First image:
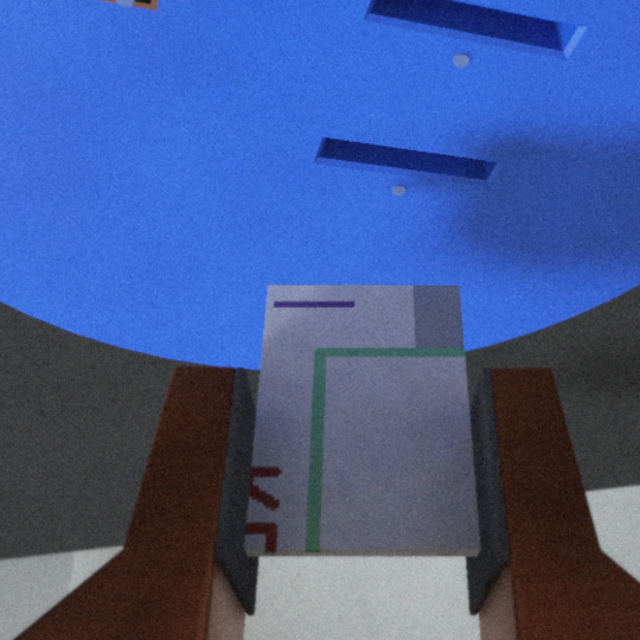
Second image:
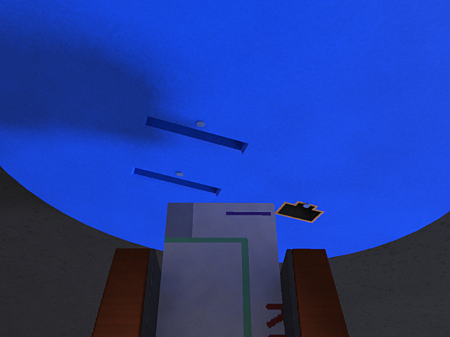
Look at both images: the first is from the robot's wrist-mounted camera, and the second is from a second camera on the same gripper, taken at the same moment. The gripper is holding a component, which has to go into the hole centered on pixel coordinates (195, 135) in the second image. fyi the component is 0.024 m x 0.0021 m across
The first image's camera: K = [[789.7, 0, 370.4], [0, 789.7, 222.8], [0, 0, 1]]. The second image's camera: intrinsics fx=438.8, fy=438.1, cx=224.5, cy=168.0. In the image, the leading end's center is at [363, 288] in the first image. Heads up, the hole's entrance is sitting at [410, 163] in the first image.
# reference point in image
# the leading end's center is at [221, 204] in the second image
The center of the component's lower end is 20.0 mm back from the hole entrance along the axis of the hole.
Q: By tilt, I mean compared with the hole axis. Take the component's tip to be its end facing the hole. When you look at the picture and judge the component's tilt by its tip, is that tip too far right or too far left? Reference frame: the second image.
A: The tip is too far left.

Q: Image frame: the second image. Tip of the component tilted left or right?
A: Left

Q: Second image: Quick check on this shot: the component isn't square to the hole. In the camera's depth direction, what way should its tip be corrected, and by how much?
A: Toward the camera, 3°

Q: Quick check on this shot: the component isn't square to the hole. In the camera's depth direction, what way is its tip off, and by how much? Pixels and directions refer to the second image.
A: Away from the camera, 3°

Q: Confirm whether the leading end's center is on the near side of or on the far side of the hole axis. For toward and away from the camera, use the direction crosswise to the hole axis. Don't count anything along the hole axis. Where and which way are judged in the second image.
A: near side

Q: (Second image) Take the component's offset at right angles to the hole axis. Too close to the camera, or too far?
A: Too close.

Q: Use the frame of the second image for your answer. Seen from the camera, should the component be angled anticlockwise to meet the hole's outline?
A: No
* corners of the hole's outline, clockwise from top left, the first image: [326, 141], [498, 165], [487, 183], [319, 160]
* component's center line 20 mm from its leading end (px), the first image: [363, 441]
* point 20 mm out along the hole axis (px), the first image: [432, 277]
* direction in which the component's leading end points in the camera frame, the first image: [0.00, -0.80, 0.60]
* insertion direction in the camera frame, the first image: [-0.10, -0.77, 0.63]
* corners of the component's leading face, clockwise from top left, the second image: [167, 201], [274, 202], [273, 207], [168, 206]
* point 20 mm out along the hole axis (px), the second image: [183, 203]
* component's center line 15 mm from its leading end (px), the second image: [220, 266]
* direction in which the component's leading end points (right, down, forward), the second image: [0.00, -0.80, 0.60]
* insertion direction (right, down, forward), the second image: [0.10, -0.82, 0.56]
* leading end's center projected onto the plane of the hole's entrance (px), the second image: [229, 136]
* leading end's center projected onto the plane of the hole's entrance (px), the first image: [350, 172]
